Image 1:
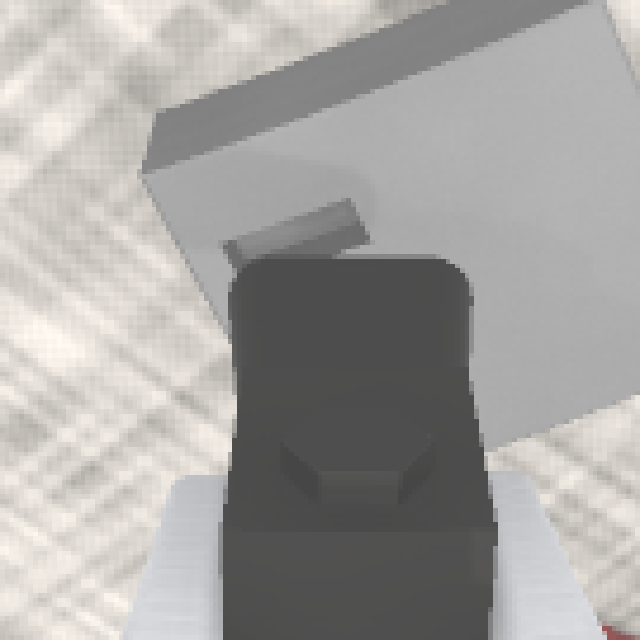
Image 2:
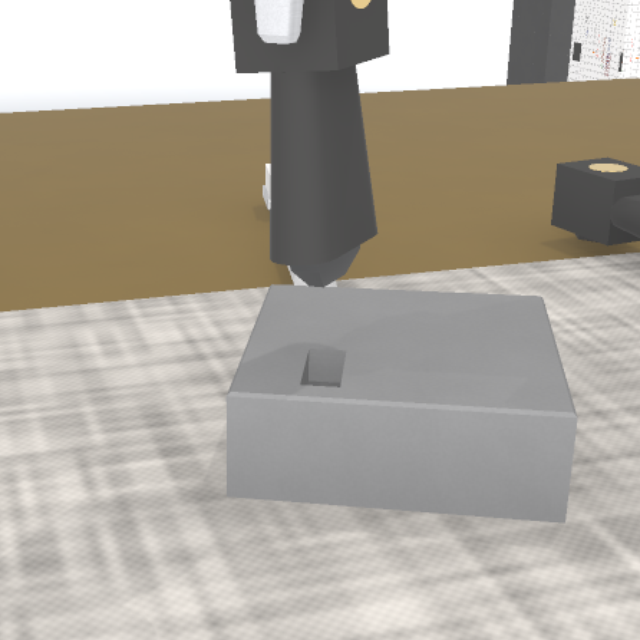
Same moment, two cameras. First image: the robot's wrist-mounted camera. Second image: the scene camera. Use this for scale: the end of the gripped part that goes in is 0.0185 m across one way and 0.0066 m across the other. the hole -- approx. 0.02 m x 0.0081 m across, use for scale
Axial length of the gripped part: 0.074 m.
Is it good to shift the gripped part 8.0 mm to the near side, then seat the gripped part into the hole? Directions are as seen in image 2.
No. Swing the gripped part's back end 5° right, pivoting on its tip. Turn it 23° counterclockwise, as seen from its back end. Then make that move, and guide it straight in.
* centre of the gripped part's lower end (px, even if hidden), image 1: [349, 280]
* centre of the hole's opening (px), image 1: [295, 243]
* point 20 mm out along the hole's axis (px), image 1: [294, 315]
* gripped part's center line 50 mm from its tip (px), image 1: [354, 484]
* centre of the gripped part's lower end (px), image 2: [327, 280]
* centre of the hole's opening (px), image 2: [324, 367]
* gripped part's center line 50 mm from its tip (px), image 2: [311, 35]
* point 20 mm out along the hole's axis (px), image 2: [326, 276]
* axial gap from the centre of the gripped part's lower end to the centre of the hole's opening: 16.5 mm
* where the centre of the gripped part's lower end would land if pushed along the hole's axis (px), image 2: [325, 352]
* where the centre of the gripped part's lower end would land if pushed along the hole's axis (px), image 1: [347, 222]
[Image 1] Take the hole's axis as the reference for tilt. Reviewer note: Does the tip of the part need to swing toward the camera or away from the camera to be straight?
The tip needs to swing 5° toward the camera.
